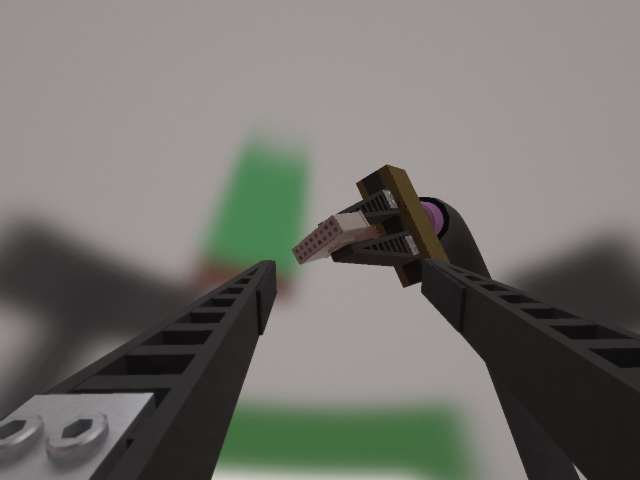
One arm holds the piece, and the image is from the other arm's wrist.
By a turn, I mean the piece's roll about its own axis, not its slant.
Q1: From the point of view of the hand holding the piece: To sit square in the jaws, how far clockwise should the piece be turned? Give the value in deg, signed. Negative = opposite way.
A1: -9
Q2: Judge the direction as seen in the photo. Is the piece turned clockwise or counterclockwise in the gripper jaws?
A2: counterclockwise
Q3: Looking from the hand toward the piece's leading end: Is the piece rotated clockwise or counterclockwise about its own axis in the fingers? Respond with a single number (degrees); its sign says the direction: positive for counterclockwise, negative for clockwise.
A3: -9
